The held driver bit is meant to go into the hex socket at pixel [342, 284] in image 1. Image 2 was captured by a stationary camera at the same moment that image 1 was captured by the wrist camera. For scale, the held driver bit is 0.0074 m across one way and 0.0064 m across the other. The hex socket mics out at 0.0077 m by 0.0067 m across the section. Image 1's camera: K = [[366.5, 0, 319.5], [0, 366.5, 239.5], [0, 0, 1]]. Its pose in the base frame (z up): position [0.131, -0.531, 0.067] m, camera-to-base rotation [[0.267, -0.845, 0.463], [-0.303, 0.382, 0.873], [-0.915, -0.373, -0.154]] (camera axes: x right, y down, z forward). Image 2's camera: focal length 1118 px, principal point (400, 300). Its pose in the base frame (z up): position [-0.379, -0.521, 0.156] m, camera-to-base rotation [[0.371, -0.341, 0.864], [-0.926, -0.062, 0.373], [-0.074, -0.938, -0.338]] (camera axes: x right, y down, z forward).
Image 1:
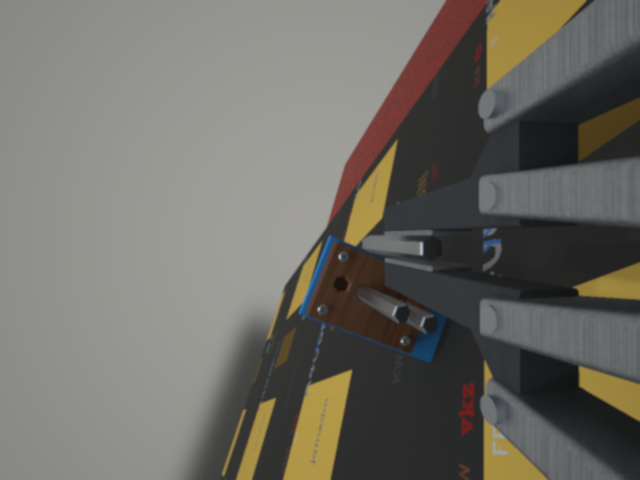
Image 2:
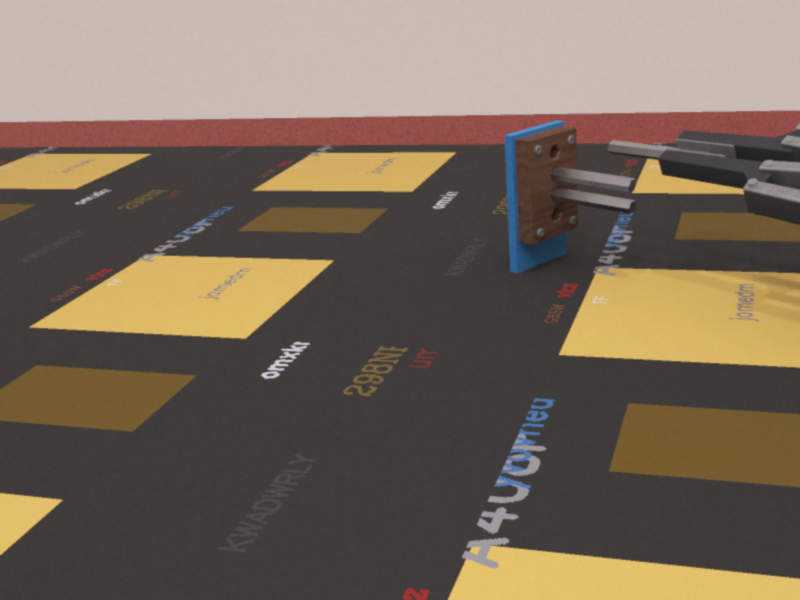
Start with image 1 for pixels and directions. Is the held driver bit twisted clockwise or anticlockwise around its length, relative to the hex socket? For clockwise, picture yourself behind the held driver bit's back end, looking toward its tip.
Anticlockwise
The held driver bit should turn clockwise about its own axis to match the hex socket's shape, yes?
Yes
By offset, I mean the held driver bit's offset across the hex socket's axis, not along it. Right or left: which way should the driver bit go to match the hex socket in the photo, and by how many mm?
Left, 7.2 mm
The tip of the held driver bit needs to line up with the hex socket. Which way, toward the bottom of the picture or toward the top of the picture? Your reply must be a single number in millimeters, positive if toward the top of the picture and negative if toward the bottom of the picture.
-20.3
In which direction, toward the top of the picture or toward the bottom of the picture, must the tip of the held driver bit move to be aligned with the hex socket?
Down
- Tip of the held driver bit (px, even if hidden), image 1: (369, 243)
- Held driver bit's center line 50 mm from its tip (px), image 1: (417, 247)
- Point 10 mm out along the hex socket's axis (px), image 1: (347, 287)
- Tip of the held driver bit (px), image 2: (611, 146)
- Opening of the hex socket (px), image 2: (555, 152)
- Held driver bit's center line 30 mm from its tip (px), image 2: (658, 152)
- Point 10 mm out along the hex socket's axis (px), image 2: (569, 154)
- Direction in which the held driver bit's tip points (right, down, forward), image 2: [-0.68, -0.20, 0.70]
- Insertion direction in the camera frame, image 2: [-0.68, -0.20, 0.70]
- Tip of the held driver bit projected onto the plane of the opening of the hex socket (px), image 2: (580, 142)
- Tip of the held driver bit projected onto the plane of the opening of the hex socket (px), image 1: (356, 242)
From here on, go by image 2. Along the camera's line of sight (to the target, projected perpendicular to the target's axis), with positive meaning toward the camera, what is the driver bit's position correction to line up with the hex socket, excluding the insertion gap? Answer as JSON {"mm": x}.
{"mm": 20.4}
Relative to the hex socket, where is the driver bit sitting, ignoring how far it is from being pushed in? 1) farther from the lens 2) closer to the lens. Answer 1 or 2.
1
